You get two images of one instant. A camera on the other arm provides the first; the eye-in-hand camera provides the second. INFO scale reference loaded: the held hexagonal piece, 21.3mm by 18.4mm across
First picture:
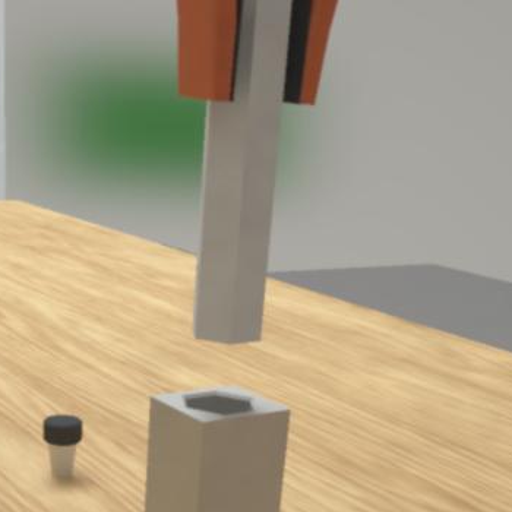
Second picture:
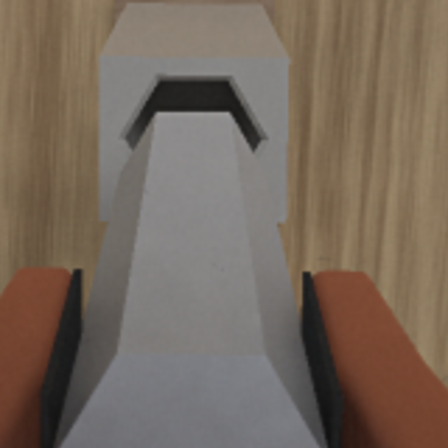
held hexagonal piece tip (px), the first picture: (225, 335)
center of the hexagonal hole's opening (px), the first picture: (219, 402)
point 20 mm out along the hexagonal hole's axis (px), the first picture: (225, 334)
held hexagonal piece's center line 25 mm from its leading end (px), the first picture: (232, 245)
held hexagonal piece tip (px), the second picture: (192, 173)
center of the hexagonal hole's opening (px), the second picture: (193, 140)
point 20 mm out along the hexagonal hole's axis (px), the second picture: (193, 170)
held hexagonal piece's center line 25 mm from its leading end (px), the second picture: (192, 223)
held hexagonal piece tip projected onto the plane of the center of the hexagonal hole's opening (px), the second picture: (192, 143)
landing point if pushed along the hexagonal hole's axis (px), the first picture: (220, 402)
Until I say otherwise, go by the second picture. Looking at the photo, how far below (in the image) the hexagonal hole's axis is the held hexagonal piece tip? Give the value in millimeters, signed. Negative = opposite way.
0
